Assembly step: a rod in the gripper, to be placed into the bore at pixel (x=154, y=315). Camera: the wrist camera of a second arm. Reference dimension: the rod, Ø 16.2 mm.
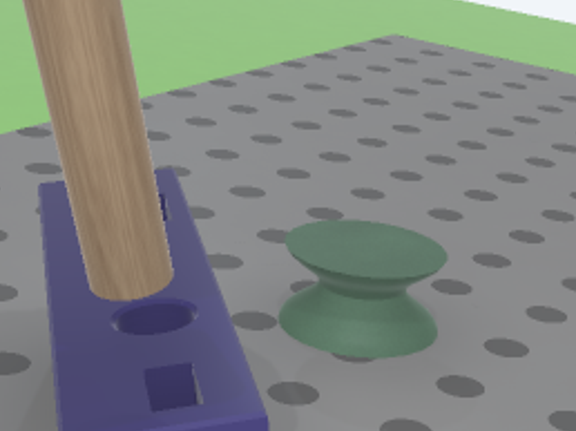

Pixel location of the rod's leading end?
(131, 278)

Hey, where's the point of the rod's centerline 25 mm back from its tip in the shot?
(106, 161)

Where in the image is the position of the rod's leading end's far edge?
(128, 259)

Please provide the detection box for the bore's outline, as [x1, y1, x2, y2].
[114, 299, 194, 332]

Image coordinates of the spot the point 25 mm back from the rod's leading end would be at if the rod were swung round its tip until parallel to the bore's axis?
(112, 155)

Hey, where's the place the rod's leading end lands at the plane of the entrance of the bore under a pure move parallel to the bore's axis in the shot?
(141, 346)

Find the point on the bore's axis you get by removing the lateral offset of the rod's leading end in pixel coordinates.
(145, 250)

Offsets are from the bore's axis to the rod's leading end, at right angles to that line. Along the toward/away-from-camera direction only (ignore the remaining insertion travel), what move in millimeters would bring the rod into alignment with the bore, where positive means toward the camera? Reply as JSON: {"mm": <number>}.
{"mm": -14.0}

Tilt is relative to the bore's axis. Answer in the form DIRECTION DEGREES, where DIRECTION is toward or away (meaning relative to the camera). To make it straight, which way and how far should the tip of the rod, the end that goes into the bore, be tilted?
toward 7

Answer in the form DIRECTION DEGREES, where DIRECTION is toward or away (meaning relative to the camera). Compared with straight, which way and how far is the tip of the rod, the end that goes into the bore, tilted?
away 7

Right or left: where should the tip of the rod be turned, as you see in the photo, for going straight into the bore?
left
